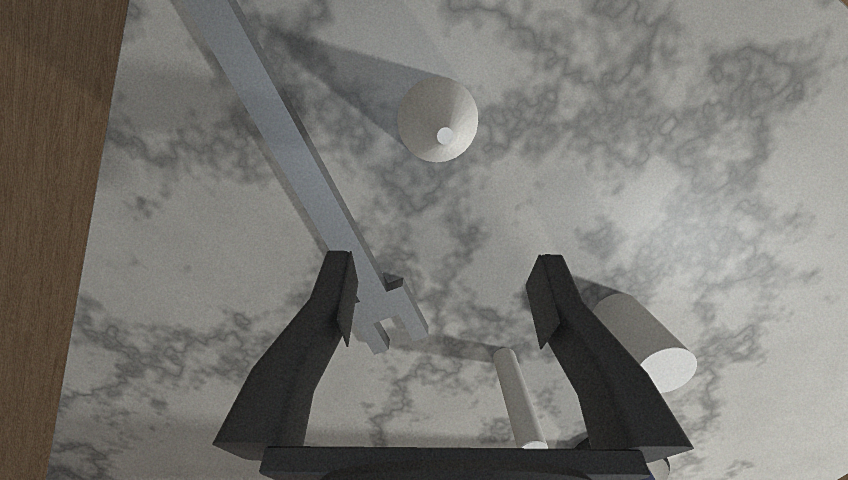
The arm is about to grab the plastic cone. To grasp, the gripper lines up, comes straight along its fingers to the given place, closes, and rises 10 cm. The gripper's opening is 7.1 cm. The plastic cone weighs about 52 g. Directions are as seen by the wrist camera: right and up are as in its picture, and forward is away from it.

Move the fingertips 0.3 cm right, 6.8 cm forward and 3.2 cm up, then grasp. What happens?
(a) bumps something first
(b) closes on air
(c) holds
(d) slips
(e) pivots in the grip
b

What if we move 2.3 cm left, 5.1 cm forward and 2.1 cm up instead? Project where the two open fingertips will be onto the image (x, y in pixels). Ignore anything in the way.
(332, 222) and (461, 224)

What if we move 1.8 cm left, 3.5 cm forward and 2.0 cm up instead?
(334, 222) and (475, 225)
